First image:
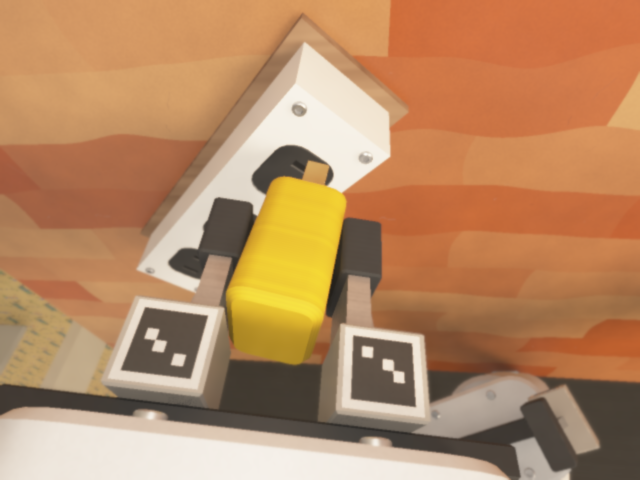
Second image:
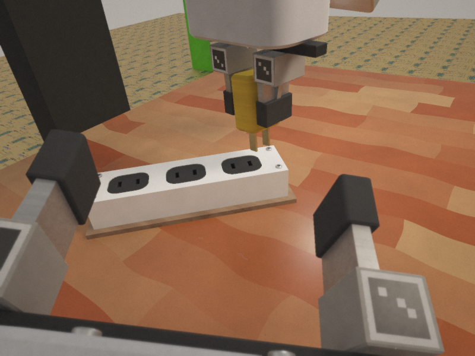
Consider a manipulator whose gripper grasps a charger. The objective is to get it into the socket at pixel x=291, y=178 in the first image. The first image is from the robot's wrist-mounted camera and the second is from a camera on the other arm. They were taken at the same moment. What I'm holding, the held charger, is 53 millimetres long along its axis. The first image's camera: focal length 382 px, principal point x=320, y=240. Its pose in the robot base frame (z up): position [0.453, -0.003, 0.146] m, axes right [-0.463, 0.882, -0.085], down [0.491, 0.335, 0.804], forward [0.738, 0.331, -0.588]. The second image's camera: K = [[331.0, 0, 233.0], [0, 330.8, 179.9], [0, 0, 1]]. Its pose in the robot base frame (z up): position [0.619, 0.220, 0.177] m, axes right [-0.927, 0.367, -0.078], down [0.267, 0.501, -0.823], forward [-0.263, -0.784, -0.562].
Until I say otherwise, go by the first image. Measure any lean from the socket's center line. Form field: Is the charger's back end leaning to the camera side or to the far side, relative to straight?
The back end leans 4° to the camera side.
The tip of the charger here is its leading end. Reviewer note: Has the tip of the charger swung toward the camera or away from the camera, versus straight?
The tip has swung 4° away from the camera.
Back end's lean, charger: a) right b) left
b
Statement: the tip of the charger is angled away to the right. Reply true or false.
true
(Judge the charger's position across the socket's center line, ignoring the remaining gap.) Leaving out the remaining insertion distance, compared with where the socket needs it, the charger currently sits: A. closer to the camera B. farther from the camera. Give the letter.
A
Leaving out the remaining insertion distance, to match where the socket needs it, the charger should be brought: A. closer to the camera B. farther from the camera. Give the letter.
B
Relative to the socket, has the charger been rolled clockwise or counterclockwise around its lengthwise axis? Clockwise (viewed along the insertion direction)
Counterclockwise
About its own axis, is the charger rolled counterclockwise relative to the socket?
Yes
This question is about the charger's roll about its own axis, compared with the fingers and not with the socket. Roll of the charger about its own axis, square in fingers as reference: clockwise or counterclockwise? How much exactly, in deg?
0°
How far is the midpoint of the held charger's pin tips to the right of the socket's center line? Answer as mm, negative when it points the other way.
+7.9
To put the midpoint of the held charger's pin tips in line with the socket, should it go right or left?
Left
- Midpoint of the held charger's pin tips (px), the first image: x=315, y=180
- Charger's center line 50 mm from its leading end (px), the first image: x=273, y=322
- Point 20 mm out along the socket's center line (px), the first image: x=283, y=222
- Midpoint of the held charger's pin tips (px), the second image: x=260, y=148
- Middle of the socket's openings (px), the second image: x=241, y=164
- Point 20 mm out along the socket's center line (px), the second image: x=239, y=140
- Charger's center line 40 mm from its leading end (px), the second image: x=256, y=92
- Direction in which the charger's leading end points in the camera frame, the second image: [0.10, 0.89, 0.45]
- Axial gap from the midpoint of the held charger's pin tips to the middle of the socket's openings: 11.2 mm
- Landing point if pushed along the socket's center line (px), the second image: x=260, y=161
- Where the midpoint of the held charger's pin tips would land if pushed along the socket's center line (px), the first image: x=318, y=155
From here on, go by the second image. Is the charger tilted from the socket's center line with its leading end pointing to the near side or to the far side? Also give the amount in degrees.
Near side, 7°
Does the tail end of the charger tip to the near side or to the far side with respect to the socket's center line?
Far side
